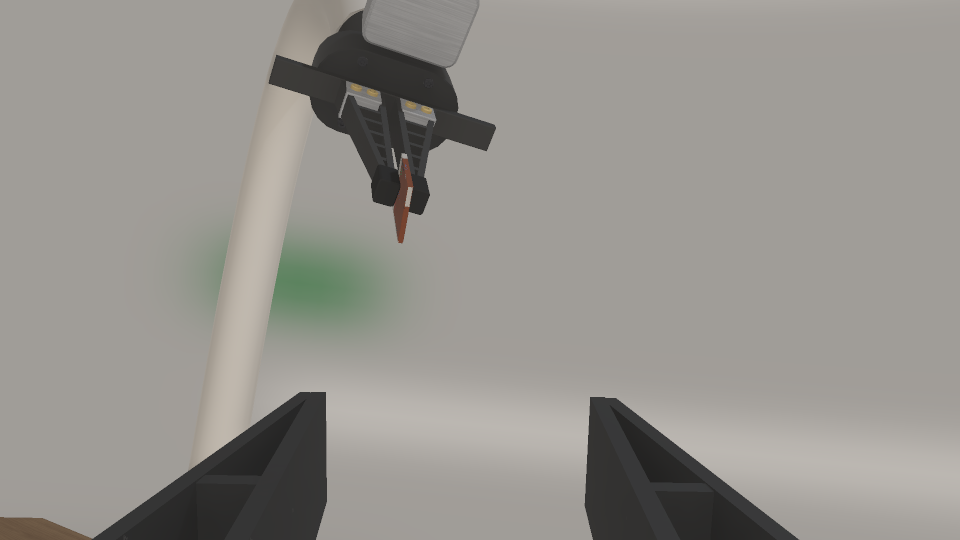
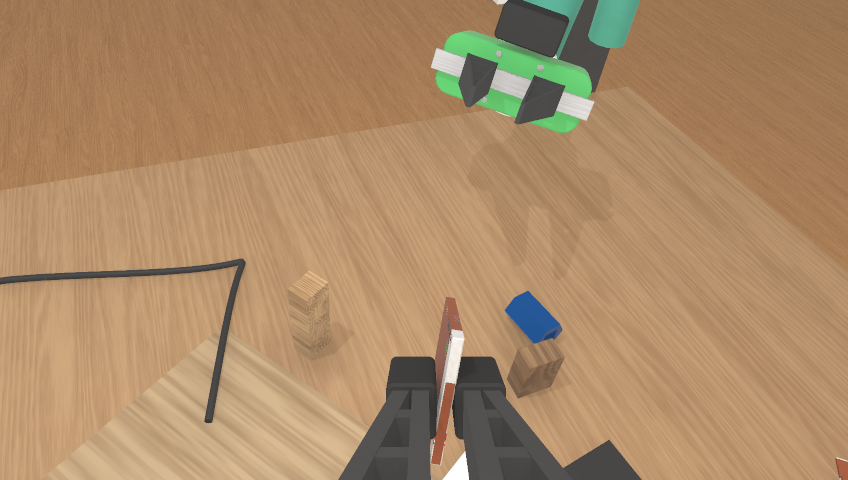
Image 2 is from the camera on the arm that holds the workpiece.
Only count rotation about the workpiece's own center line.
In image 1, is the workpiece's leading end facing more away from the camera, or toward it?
toward
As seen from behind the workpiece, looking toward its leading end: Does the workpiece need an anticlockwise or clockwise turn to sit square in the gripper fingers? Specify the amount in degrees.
anticlockwise, 10 degrees
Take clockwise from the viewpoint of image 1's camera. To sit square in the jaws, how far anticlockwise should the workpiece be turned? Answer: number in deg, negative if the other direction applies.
-10
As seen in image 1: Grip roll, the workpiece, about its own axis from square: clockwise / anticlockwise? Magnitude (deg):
anticlockwise, 10 degrees
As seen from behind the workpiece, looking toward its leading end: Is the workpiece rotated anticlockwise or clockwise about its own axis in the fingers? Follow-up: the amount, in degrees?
clockwise, 10 degrees
